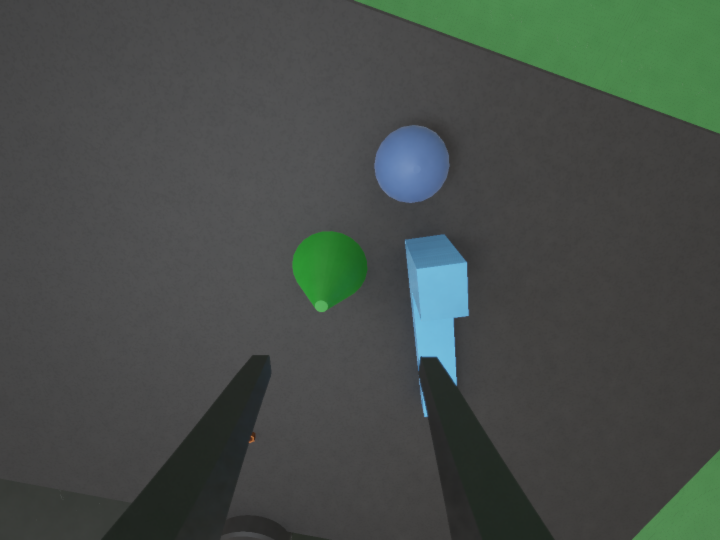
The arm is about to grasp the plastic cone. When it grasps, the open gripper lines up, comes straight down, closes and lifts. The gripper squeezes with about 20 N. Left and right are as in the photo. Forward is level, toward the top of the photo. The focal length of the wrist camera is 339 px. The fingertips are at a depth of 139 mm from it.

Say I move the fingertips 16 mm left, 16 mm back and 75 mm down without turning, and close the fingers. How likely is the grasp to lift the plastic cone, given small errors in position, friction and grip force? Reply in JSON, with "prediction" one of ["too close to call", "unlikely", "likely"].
{"prediction": "too close to call"}

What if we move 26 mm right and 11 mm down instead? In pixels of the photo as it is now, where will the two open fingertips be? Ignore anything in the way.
(335, 347) and (474, 348)

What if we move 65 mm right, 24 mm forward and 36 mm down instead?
(419, 275) and (546, 276)

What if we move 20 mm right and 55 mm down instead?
(329, 300) and (438, 301)

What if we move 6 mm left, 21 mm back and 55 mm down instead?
(286, 332) and (391, 333)
